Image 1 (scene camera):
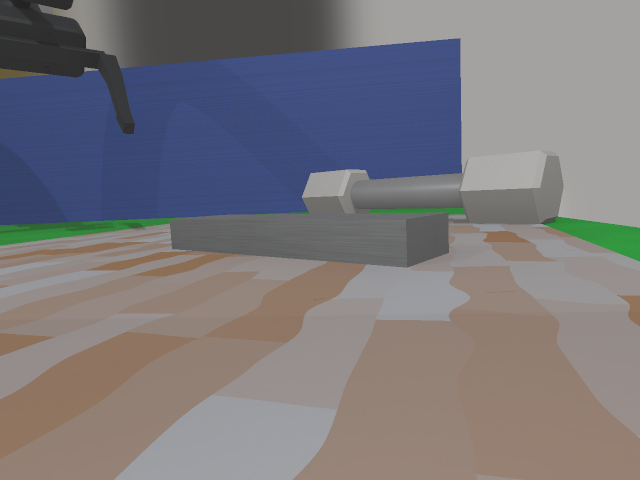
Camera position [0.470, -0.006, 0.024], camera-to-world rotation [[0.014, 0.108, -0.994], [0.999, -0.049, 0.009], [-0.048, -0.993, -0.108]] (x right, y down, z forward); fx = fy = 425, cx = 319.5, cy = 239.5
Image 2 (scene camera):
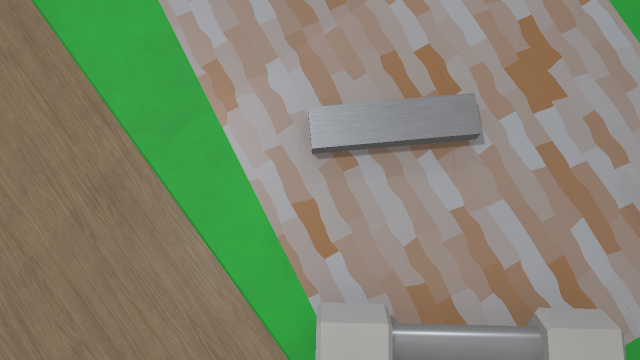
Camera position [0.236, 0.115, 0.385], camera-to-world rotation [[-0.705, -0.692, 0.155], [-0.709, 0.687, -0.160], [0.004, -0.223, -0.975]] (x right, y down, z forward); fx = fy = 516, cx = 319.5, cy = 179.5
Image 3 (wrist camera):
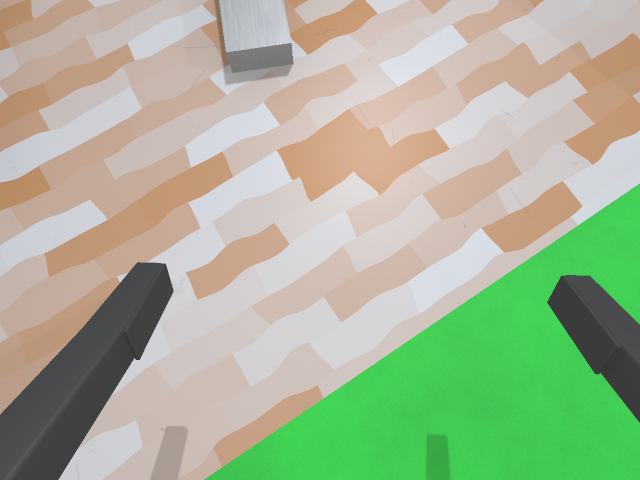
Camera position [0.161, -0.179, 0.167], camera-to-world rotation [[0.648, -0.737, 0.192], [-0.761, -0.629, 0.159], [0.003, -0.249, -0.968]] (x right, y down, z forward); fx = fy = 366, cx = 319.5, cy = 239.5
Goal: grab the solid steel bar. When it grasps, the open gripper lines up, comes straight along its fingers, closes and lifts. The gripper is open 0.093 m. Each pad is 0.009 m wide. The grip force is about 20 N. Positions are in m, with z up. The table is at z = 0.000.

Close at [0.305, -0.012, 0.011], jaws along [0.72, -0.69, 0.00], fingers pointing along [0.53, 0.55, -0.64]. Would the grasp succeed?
Yes.
